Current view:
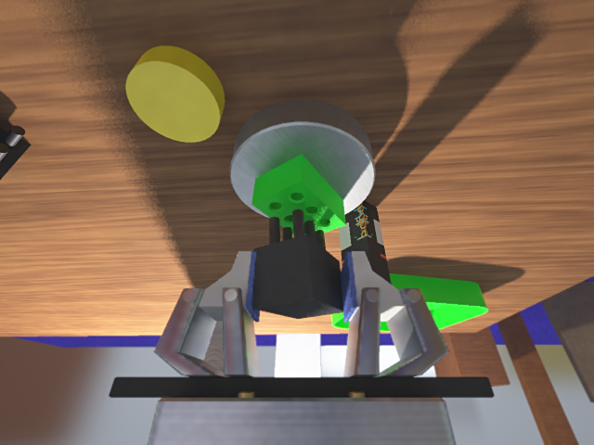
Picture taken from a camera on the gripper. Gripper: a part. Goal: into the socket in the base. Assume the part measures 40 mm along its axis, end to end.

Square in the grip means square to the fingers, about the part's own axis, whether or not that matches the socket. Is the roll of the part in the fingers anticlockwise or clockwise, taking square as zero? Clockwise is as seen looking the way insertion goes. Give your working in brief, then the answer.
Across its leading end, its midline runs from (284, 229) to (312, 221)
Square in the fingers, that would run from (282, 226) to (313, 225)
So it's rolled about 26° anticlockwise
Answer: anticlockwise

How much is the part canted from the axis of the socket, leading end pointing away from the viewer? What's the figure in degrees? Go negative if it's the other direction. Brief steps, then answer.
Leading end at (298, 225)
30 mm back along its center line: (302, 287)
If it were straight, that would be at (296, 285)
The difference has a component of 2.6 px away from the viewer
At about 0.85 px/mm, that's 2.6 / 0.85 = 3.1 mm
Its rear end leans asin(3.1 / 30) = 6° that way, so its leading end points toward the viewer
Answer: -6

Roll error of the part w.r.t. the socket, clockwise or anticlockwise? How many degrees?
clockwise, 8°

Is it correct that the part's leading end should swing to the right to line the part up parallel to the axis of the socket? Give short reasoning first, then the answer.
Leading end at (298, 225)
30 mm back along its center line: (302, 287)
If it were straight, that would be at (296, 285)
The difference has a component of 5.4 px to the right
At about 2.35 px/mm, that's 5.4 / 2.35 = 2.3 mm
Its rear end leans asin(2.3 / 30) = 4° that way, so its leading end points to the left
Answer: yes

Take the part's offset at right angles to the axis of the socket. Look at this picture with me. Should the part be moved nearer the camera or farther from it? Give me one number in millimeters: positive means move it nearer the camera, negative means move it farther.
+3.3 mm

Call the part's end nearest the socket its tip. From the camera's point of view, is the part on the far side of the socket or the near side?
The far side
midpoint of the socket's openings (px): (301, 215)
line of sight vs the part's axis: 63°
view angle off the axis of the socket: 54°
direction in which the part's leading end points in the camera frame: [-0.07, -0.88, 0.47]
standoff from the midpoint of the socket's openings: 3.9 mm
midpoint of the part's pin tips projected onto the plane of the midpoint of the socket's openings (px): (298, 219)
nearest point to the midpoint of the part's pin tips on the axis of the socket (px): (301, 222)
